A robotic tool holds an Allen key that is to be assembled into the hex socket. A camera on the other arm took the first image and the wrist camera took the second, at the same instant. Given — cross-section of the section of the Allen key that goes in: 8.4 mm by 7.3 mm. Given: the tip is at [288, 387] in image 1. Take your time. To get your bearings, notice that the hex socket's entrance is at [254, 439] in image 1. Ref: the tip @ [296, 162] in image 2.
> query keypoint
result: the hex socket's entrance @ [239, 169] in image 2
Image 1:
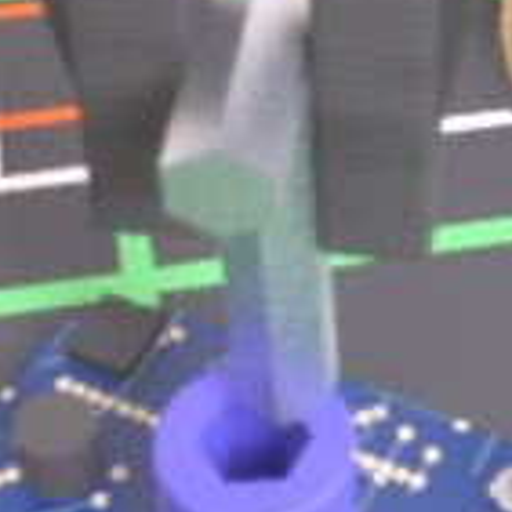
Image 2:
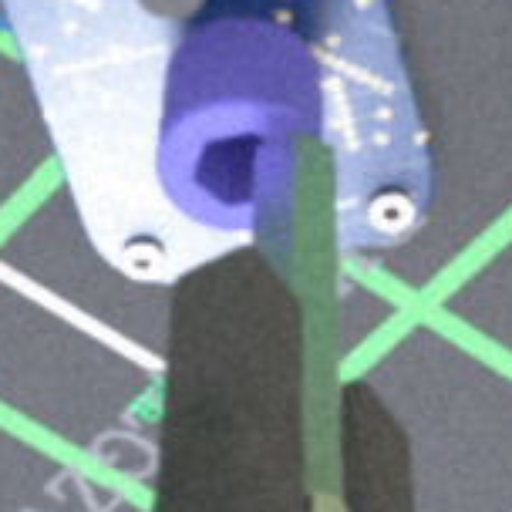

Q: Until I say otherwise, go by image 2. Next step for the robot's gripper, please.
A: Roll the Allen key 18 degrees clockwise, as seen from its tail end. Shift the Allen key 0.52 cm left and 0.12 cm to the far side. Then push it straight in.
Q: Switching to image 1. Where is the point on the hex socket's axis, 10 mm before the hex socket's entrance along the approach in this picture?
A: [249, 360]
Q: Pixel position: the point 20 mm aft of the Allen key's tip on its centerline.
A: [272, 223]
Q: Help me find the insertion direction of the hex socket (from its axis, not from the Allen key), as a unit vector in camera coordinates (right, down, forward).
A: [-0.05, 0.69, 0.72]
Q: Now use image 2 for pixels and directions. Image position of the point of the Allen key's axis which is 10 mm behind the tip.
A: [294, 249]
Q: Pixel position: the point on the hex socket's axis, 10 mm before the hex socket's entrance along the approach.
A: [236, 259]
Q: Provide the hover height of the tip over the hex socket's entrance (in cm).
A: 0.03
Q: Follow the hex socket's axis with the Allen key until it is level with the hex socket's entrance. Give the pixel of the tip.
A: [296, 160]
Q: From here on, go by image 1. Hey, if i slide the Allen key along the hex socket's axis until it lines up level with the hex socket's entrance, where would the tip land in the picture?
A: [288, 389]
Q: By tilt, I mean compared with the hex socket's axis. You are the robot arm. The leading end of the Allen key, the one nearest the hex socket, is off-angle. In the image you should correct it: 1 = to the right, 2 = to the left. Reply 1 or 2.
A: 2
